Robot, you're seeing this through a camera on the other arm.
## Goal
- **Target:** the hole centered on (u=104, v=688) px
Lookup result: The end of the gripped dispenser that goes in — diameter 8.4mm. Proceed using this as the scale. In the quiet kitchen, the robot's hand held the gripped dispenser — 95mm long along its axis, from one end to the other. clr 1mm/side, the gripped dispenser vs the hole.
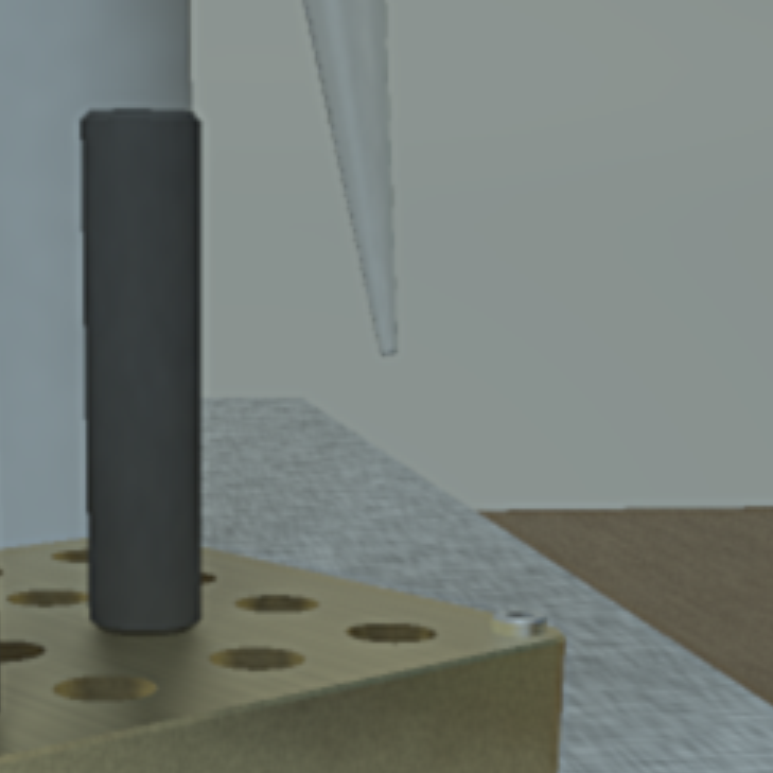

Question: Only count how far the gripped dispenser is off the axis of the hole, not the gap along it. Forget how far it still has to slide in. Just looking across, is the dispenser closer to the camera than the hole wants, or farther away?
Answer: closer

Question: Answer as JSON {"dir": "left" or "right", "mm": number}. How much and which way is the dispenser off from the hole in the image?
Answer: {"dir": "right", "mm": 27}

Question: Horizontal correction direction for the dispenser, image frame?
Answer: left

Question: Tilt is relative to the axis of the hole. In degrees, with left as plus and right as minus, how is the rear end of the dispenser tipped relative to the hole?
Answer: +9°

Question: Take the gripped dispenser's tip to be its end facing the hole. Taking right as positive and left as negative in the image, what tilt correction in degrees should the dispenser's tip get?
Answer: -9°

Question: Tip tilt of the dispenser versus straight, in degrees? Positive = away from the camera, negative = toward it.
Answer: +5°

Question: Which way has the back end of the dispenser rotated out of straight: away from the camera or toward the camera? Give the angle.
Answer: Toward the camera, 5°
